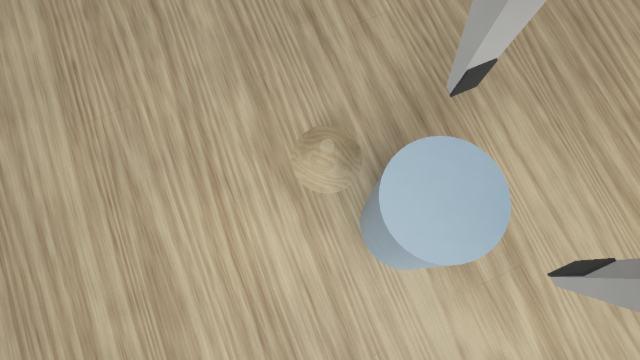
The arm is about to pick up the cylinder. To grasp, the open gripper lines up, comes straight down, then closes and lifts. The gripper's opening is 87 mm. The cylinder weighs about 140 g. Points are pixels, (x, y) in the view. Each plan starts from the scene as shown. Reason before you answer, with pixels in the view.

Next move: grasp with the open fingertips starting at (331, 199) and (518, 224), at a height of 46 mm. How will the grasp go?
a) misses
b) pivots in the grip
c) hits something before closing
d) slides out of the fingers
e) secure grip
Way in: clear.
The fingers overlap it by 33 mm from their tips.
Width at the pads: 50 mm
Once gripped, the pads press on it head-on.
Weight: about 140 g
Center of mass: (420, 213), 1 mm horizontally from the middle of where it's gripped
The pads can hold that.
Answer: e

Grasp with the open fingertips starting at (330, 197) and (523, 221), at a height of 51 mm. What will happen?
Way in: clear.
The fingers overlap it by 28 mm from their tips.
Width at the pads: 50 mm
Once gripped, the pads press on it head-on.
Weight: about 140 g
Center of mass: (420, 213), 1 mm horizontally from the middle of where it's gripped
The pads can hold that.
Answer: It's held firmly, and lifts cleanly.

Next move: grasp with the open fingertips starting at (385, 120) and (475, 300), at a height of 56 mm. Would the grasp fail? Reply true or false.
Way in: clear.
The fingers overlap it by 22 mm from their tips.
Width at the pads: 50 mm
Once gripped, the pads press on it head-on.
Weight: about 140 g
Center of mass: (420, 213), 0 mm horizontally from the middle of where it's gripped
The pads can hold that.
Answer: false

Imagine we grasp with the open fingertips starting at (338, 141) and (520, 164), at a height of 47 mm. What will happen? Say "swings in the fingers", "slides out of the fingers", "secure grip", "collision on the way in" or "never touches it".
Way in: clear.
The fingers overlap it by 32 mm from their tips.
They meet a corner or a slope.
That's too steep for friction to hold.
Answer: slides out of the fingers

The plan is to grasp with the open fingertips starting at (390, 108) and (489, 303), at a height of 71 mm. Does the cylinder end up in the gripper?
Way in: clear.
The fingers overlap it by 8 mm from their tips.
Width at the pads: 50 mm
Once gripped, the pads press on it head-on.
Weight: about 140 g
Center of mass: (420, 213), 0 mm horizontally from the middle of where it's gripped
The pads can hold that.
Answer: Yes.

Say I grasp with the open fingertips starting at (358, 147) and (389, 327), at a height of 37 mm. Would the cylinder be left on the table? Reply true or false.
Way in: clear.
The fingers overlap it by 42 mm from their tips.
They meet a corner or a slope.
That's too steep for friction to hold.
Answer: true
